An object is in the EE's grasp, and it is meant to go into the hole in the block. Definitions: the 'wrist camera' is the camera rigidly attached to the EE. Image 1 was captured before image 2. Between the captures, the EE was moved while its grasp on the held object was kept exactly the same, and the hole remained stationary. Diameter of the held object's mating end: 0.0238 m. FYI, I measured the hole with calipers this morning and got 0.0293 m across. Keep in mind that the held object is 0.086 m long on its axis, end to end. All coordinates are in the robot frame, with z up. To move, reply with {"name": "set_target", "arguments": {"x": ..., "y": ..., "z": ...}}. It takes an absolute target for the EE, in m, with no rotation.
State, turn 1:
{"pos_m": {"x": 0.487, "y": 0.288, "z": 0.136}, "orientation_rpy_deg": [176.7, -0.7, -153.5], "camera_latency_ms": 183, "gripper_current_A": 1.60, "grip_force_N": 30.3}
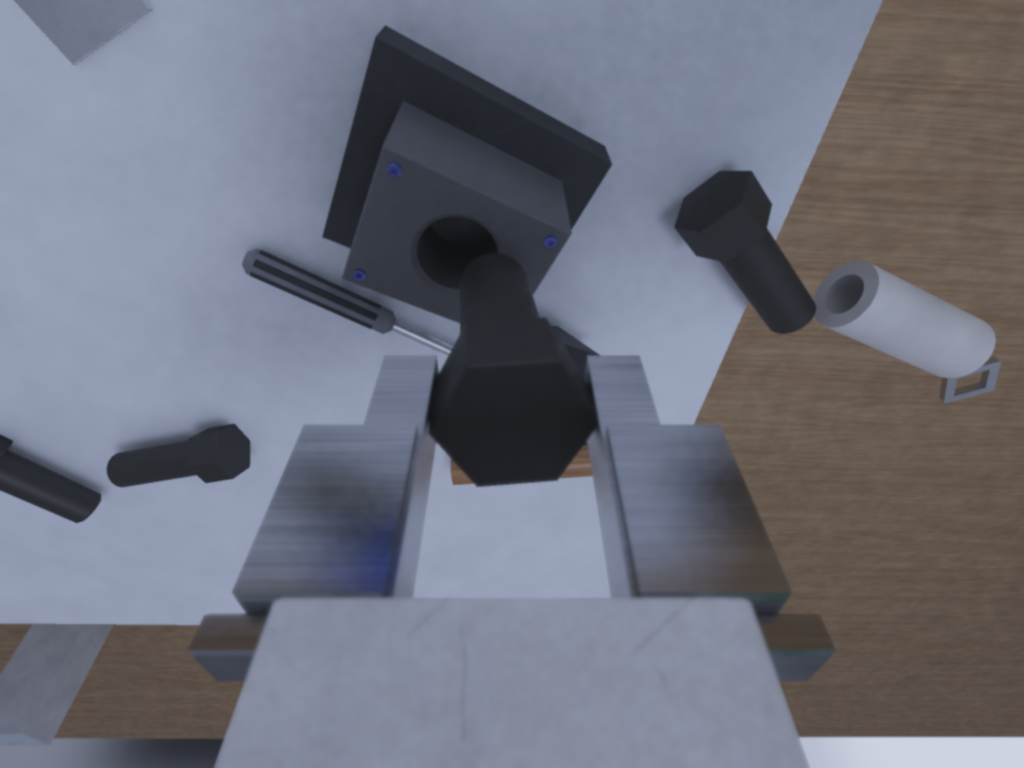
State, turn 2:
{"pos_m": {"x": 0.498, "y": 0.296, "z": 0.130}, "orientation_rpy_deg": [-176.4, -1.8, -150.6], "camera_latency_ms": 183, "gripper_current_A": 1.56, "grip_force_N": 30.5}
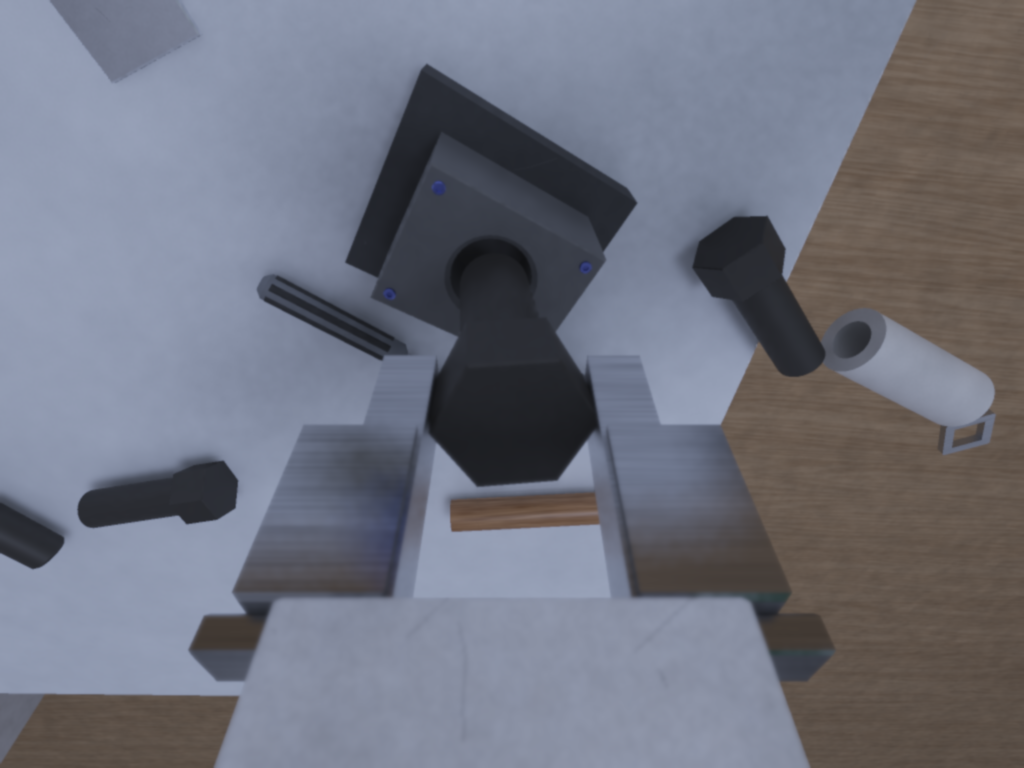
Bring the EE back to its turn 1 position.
{"name": "set_target", "arguments": {"x": 0.487, "y": 0.288, "z": 0.136}}
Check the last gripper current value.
1.56 A
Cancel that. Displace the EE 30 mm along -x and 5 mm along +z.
{"name": "set_target", "arguments": {"x": 0.468, "y": 0.296, "z": 0.135}}
